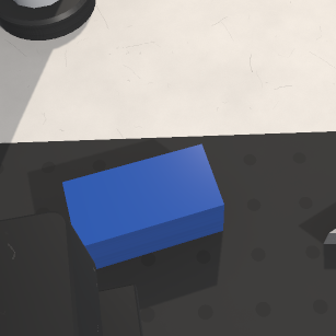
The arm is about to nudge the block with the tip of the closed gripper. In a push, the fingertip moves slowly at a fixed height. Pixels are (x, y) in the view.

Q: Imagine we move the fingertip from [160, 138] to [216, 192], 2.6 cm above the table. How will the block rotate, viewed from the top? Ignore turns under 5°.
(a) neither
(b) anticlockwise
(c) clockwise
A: c
